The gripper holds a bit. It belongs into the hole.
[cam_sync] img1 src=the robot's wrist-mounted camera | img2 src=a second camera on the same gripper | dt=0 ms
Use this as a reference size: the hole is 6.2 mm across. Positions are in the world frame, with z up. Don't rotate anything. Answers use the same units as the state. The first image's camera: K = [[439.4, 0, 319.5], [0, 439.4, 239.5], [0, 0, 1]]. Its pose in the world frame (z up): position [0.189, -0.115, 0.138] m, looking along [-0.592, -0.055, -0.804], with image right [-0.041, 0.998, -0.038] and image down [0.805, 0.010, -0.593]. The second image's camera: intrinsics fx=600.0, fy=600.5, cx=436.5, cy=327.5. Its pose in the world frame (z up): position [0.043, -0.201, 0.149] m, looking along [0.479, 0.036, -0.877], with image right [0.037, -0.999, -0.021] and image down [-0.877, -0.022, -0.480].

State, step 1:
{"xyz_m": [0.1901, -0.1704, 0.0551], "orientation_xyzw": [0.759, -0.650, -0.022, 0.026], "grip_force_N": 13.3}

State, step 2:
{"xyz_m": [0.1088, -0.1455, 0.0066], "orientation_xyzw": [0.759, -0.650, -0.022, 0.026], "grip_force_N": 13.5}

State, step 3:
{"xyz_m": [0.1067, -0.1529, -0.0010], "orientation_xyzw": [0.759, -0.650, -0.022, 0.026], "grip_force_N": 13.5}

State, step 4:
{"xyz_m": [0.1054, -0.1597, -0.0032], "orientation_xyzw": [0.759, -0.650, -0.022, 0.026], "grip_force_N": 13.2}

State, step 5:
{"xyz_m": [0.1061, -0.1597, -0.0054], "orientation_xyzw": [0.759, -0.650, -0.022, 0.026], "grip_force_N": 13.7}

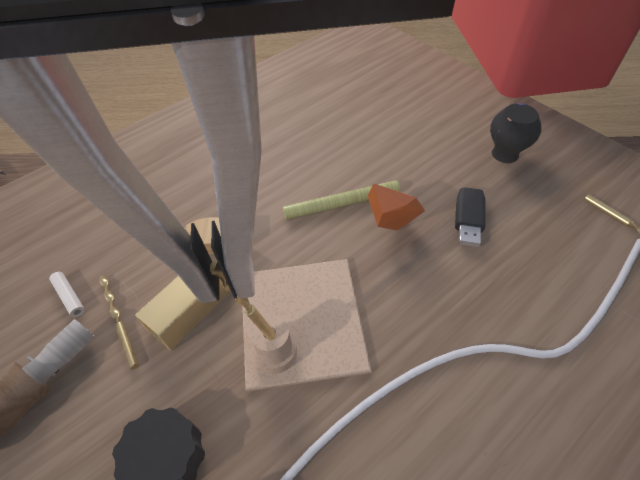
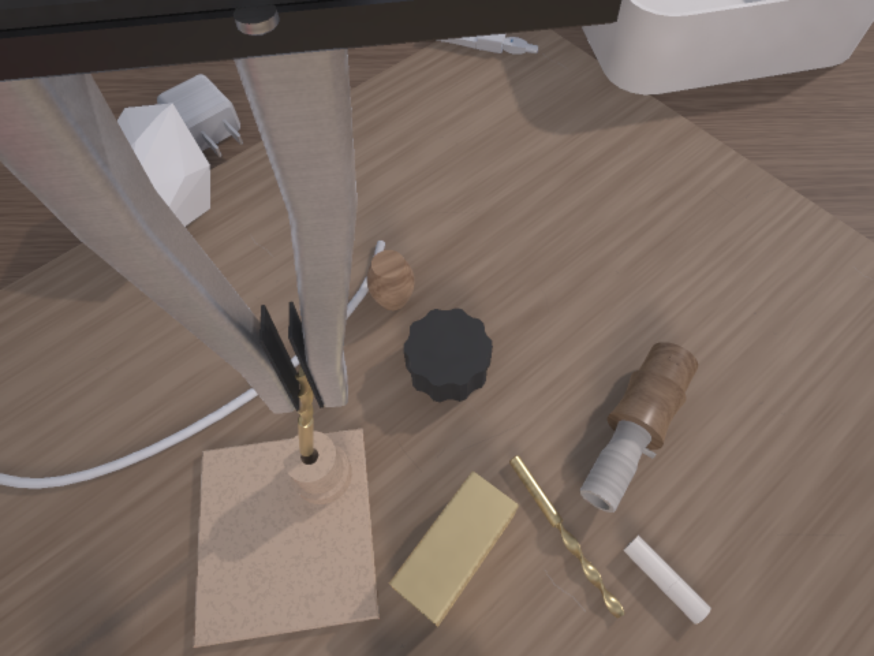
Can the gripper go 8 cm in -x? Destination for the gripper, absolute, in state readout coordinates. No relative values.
[0.0261, -0.1597, -0.0054]
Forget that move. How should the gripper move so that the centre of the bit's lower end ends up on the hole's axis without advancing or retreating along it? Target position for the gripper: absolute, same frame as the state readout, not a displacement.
[0.1042, -0.1609, -0.0054]
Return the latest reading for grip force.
13.7 N
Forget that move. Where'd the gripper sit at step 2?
[0.1088, -0.1455, 0.0066]
